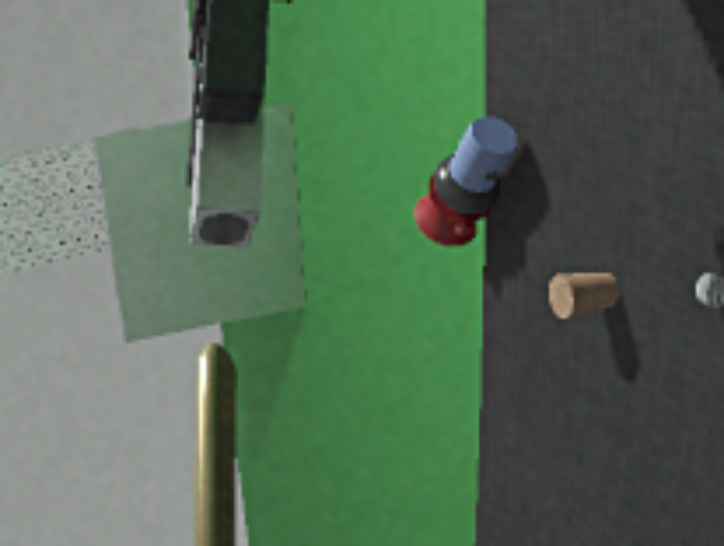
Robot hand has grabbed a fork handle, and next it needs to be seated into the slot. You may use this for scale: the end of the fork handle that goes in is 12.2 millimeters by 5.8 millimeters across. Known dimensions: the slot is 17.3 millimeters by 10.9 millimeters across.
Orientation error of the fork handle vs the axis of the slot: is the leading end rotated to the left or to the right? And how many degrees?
Left, 1°
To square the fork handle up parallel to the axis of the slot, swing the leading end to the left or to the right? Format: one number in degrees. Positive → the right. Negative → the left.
+1
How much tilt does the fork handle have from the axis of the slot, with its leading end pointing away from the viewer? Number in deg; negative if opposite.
+7
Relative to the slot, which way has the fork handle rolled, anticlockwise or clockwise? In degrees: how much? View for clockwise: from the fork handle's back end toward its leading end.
Unclear from this view: somewhere between 25° anticlockwise and 55° anticlockwise. A closer look or another angle would help.
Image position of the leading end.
x=217, y=349
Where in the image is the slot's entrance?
x=223, y=229
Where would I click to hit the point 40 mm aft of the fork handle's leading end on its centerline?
x=215, y=528
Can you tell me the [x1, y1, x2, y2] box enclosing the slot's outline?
[198, 213, 249, 244]
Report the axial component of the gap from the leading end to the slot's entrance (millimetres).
29.2 mm
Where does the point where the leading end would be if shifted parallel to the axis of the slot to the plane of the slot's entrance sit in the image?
x=222, y=229
